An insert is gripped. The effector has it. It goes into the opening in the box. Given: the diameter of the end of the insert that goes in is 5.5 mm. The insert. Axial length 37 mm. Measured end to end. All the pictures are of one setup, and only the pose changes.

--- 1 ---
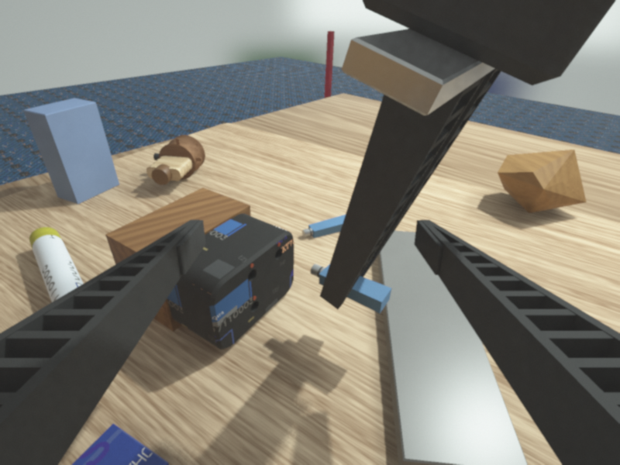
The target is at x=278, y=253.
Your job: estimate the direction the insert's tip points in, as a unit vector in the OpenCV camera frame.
[-0.83, -0.32, 0.45]

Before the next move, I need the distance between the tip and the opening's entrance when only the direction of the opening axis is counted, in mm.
20.5 mm

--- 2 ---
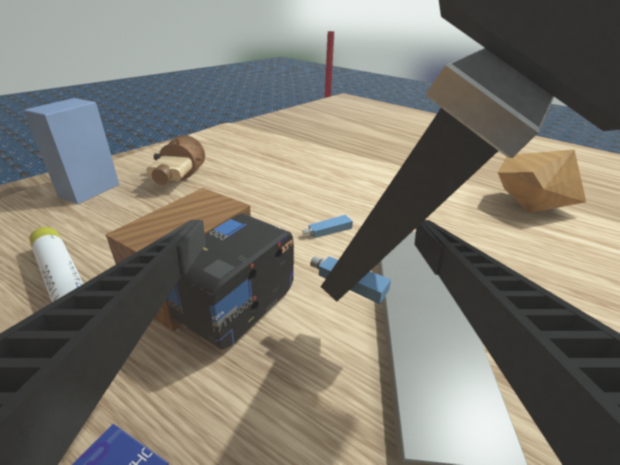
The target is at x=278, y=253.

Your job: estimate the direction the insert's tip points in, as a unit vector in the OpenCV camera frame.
[-0.84, -0.32, 0.44]

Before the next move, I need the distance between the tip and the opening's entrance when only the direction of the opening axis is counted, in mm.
19.0 mm

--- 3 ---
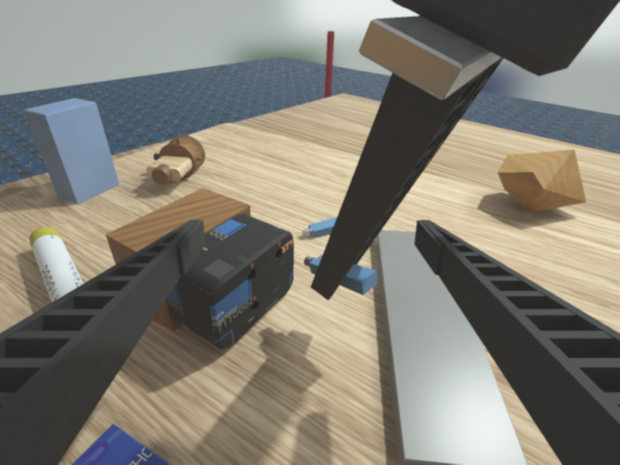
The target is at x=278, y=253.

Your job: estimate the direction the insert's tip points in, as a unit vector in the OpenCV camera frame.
[-0.71, -0.20, 0.67]

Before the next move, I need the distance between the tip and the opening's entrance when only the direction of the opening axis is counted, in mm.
14.5 mm

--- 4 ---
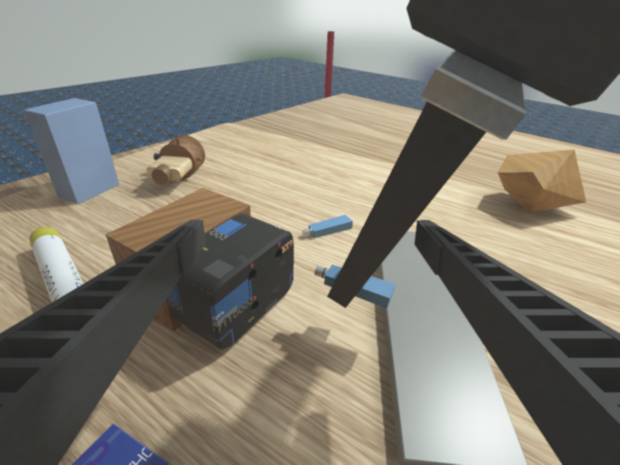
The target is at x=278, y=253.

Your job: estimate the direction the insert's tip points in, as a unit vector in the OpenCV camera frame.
[-0.91, -0.29, 0.31]

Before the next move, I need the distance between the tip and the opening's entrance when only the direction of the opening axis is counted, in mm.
20.7 mm

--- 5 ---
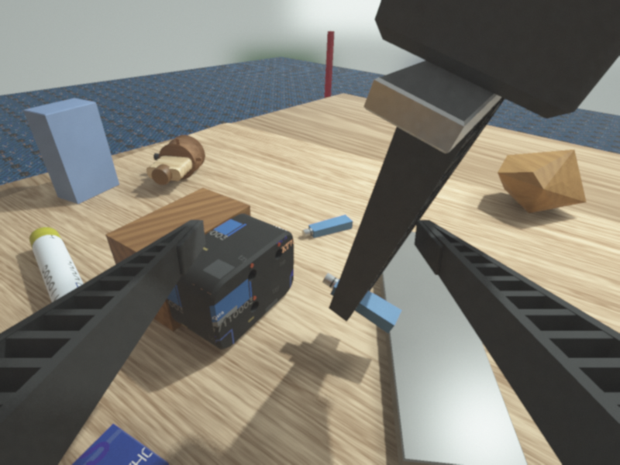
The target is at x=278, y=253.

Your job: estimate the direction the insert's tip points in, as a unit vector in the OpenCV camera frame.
[-0.83, -0.51, 0.22]

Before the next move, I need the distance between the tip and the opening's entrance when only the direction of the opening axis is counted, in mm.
27.2 mm

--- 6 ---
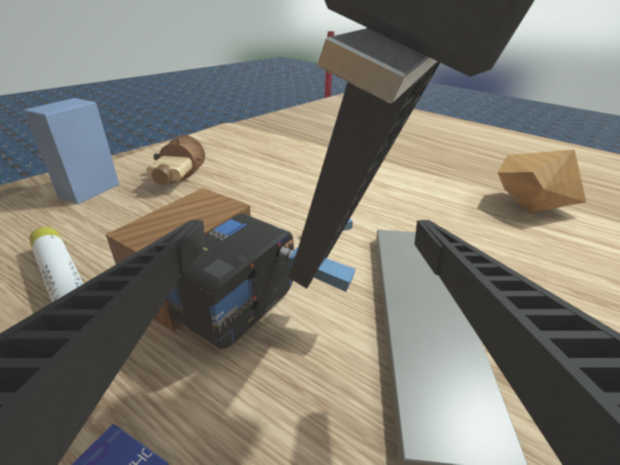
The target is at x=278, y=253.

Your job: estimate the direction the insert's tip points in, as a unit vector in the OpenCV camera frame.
[-0.91, -0.35, 0.21]

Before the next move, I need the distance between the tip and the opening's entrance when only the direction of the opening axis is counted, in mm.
1.4 mm

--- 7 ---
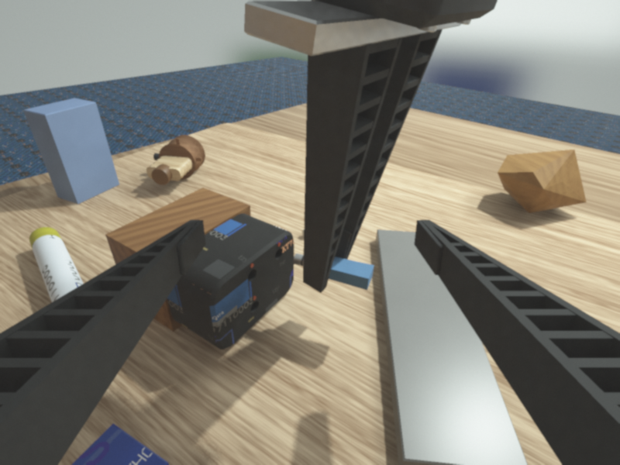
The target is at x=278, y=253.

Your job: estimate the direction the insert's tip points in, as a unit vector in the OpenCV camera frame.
[-0.94, -0.21, 0.28]

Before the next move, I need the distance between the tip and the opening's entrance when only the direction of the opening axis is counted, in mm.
10.2 mm

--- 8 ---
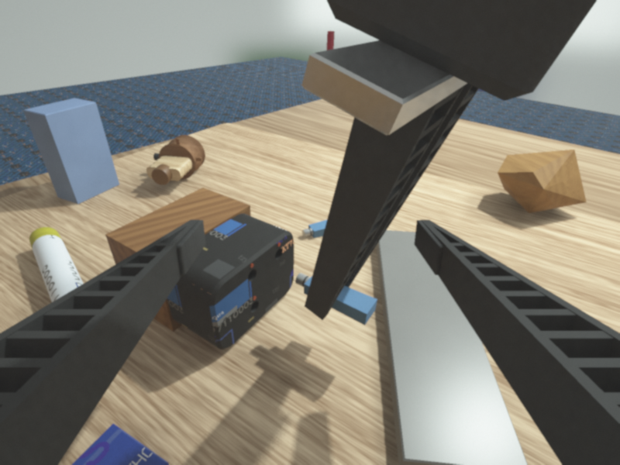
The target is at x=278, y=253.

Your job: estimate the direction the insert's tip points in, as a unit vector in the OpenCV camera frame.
[-0.84, -0.33, 0.43]

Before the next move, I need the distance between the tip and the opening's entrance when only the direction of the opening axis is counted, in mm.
17.5 mm
